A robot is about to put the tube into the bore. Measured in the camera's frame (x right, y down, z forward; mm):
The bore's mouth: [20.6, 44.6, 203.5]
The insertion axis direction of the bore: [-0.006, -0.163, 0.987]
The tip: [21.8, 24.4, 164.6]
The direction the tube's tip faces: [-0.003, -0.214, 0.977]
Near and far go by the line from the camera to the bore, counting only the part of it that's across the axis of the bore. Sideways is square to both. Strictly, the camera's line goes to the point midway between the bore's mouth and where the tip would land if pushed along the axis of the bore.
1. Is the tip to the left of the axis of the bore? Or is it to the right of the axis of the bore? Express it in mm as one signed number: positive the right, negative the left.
9.5
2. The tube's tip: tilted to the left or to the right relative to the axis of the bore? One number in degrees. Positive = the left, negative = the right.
-1
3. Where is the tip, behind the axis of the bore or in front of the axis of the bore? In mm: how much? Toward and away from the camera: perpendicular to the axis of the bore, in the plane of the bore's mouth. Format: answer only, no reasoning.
In front, 24.6 mm
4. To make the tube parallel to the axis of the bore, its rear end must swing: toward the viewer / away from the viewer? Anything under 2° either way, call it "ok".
Toward
